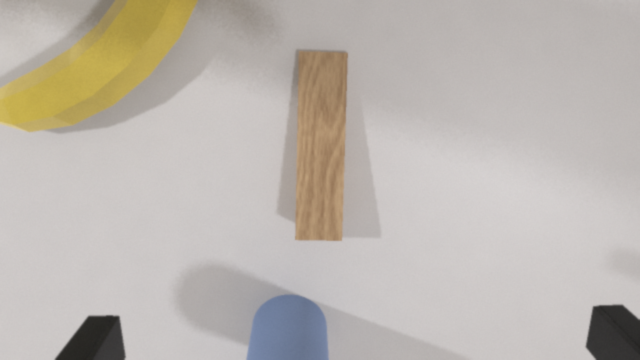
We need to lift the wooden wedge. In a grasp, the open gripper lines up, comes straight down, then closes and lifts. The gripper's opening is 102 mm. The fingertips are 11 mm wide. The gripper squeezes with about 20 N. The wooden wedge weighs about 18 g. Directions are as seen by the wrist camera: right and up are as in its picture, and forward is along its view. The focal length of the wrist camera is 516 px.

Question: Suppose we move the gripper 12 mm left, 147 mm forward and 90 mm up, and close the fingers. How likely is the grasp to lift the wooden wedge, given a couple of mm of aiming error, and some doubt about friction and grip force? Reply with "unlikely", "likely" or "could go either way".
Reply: could go either way

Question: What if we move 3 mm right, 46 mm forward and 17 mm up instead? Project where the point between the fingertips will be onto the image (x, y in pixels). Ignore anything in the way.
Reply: (356, 231)

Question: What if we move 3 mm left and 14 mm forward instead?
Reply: (342, 313)

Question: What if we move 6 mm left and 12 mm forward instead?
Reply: (330, 317)

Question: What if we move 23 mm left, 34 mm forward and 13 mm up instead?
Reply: (268, 251)

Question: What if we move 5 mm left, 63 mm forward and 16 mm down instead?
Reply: (329, 324)

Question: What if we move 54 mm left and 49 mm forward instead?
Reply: (174, 285)
